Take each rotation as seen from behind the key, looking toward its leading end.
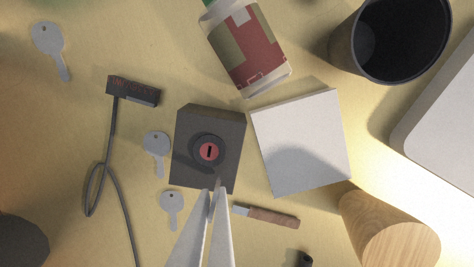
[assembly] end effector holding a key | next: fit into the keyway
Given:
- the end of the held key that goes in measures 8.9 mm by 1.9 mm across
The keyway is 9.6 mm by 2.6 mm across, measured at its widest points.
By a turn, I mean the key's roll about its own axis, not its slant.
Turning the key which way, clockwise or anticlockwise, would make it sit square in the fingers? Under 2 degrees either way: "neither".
Anticlockwise
